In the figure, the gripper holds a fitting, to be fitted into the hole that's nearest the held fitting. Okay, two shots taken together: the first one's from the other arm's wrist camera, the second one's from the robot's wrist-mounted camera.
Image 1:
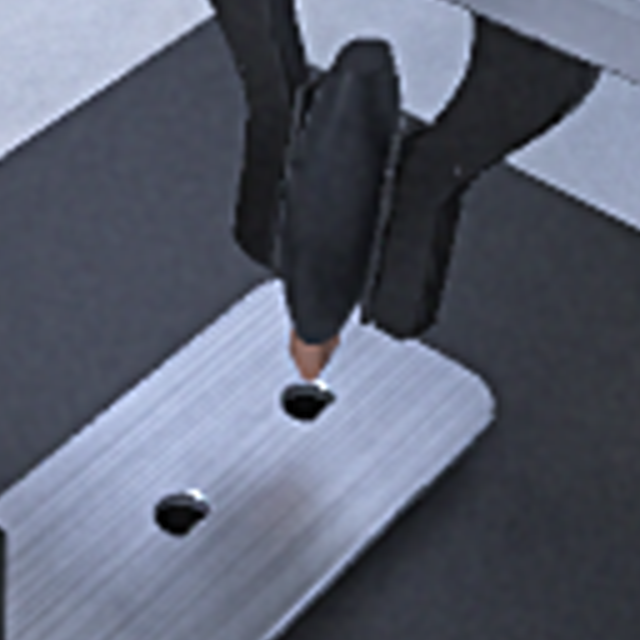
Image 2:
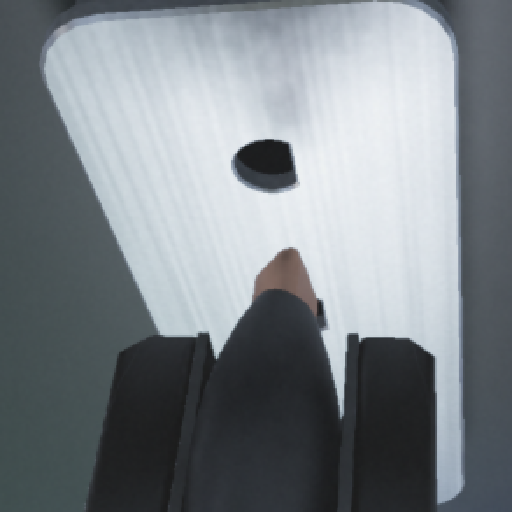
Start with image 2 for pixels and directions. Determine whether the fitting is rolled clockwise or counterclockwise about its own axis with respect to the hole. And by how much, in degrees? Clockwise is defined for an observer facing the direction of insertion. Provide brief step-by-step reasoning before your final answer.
Across its tip, its midline runs from [280, 260] to [304, 256]
Matched to the hole, that would run from [279, 259] to [305, 258]
So it's rolled about 11° counterclockwise
So: counterclockwise, 11°

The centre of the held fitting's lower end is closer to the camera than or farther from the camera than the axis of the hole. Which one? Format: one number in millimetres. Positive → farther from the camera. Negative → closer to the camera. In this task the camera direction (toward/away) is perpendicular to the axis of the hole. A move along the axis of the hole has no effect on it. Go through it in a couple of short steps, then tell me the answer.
Image 2: tip at [292, 258], hole at [271, 167]
Image 1: tip at [312, 373], hole at [309, 401]
Let g be the gap along the axis, d the offset away from image 2's camera, and s the offset to the right in image 2
s ≈ 2.0 mm
In image 2 it looks 8.0 mm out along the axis: 0.73 g + 0.68 d - 0.01 s = 8.0
In image 1 it looks 3.1 mm out along the axis: 0.72 g - 0.55 d - 0.42 s = 3.1
Solving: g = 8.0 mm, d = 3.3 mm
So: 3.3

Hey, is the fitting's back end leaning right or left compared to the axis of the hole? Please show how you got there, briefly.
Tip at [292, 258]
20 mm back along its center line: [273, 450]
If it were straight, that would be at [291, 458]
The difference has a component of 18.7 px left
At about 12.89 px/mm, that's 18.7 / 12.89 = 1.5 mm
Its back end leans asin(1.5 / 20) = 4° that way, so its tip points right
So: left
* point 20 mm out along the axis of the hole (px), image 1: [334, 271]
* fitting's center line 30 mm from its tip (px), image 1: [350, 142]
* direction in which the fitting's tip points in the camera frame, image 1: [-0.04, 0.73, 0.68]
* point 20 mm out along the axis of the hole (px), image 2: [267, 351]
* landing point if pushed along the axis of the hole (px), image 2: [292, 191]
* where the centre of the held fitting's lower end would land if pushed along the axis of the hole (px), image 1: [302, 423]

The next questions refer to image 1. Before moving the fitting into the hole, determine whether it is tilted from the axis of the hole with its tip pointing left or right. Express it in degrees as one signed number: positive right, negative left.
1
